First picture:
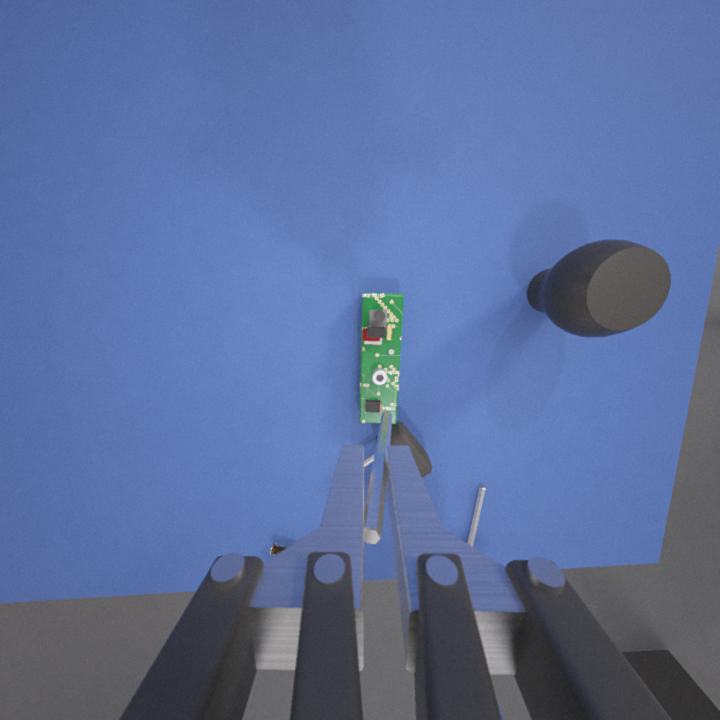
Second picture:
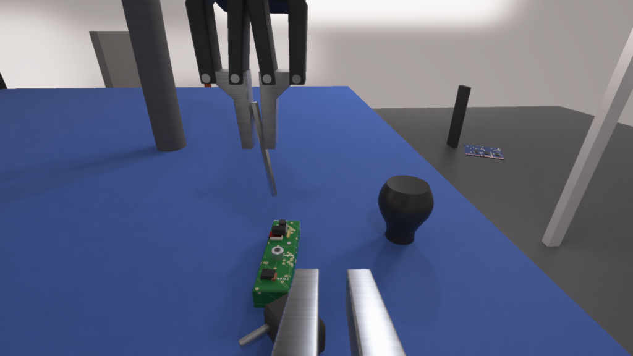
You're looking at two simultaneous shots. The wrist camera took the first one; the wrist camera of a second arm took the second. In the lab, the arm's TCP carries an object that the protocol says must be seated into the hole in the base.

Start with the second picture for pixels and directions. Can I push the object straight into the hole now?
No. Swing the object's rear end 7° to the right, pivoting on its tip. Move the object 0.001 m further from the camera. Then push it straight in.

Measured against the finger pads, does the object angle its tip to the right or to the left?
right
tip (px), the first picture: (387, 414)
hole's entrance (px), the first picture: (379, 378)
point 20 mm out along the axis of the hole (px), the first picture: (382, 390)
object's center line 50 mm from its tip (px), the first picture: (375, 501)
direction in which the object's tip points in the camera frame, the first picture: [0.15, -0.23, 0.96]
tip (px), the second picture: (274, 195)
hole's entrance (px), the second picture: (277, 249)
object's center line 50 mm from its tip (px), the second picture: (257, 119)
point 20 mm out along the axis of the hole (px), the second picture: (275, 227)
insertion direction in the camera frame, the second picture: [-0.01, 0.90, 0.44]
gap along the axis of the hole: 0.046 m
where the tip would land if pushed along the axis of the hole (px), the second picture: (277, 251)
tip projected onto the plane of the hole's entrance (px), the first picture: (380, 380)
